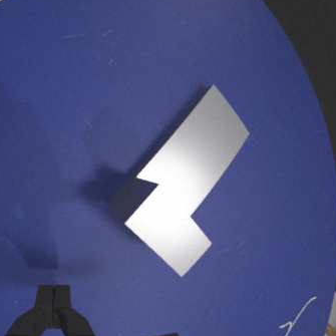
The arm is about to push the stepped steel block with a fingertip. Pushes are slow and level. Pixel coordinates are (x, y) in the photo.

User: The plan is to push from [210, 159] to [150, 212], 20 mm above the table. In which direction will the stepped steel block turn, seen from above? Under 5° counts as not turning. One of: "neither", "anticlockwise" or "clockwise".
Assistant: neither
